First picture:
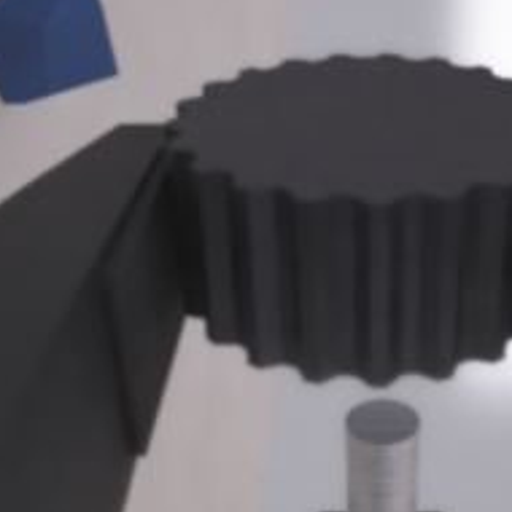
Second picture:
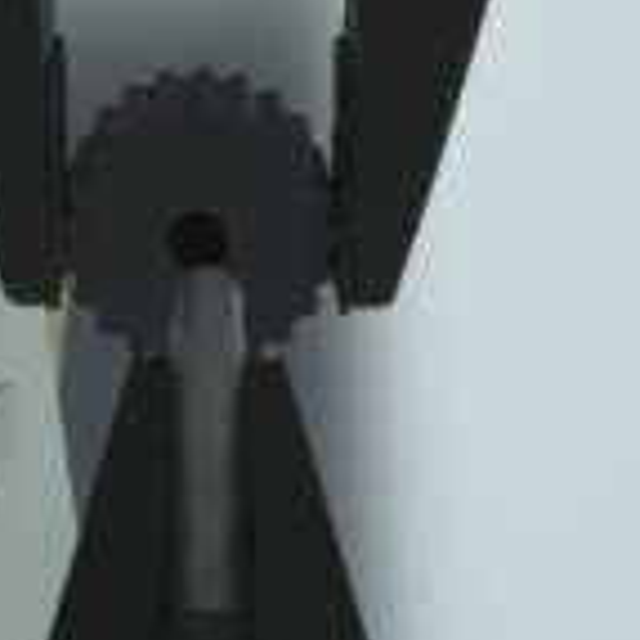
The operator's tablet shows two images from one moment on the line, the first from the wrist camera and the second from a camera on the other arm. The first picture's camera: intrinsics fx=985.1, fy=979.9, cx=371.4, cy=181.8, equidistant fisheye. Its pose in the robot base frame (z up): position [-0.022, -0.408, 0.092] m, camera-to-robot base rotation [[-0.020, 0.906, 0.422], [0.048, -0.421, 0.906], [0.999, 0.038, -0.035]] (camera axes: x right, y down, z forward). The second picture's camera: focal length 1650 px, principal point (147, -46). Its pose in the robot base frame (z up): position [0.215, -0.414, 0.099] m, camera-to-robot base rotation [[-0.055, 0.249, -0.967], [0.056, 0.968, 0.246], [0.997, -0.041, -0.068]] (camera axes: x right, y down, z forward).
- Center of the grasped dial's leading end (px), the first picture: (370, 274)
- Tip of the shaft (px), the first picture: (382, 421)
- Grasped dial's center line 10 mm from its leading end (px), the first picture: (370, 177)
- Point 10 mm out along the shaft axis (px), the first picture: (383, 340)
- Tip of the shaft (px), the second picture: (207, 298)
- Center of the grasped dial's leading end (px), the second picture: (198, 241)
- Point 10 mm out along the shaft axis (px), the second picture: (207, 260)
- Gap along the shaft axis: 17.0 mm
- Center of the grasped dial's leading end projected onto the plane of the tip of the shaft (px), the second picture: (197, 303)
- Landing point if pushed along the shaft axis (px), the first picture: (370, 417)
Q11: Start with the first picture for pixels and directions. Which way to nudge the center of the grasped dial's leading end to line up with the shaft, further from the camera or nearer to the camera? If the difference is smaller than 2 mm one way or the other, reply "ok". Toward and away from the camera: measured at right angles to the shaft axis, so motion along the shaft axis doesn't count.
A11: ok
